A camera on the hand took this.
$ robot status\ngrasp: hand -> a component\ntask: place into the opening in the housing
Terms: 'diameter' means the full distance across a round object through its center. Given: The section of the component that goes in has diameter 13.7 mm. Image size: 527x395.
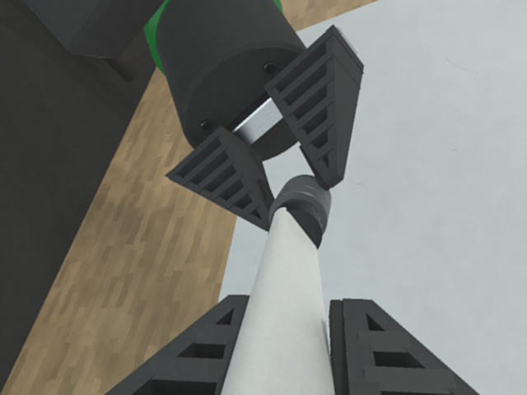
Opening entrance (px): [297, 220]
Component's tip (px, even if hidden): [295, 223]
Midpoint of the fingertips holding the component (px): [299, 305]
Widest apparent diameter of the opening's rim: 45 px
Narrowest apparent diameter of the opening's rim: 42 px
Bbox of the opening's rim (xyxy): [275, 198, 319, 241]
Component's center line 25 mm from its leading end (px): [293, 260]
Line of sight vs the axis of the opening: 20°
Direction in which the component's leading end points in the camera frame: [0.08, -0.27, 0.96]
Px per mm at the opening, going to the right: 3.2
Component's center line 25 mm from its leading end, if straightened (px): [280, 261]
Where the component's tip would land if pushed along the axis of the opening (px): [302, 207]
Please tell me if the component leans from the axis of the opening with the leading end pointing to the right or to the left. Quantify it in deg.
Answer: Left, 6°
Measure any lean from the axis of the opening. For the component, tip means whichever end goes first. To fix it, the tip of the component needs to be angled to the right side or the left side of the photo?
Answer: It needs to be angled to the right side.
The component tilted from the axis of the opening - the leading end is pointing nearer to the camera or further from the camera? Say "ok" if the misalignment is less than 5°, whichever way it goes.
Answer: ok
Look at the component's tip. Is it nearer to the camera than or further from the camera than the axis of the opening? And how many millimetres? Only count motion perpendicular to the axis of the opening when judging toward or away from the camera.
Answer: Nearer, 4.6 mm
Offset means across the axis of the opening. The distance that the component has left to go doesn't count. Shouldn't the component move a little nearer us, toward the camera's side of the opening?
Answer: No
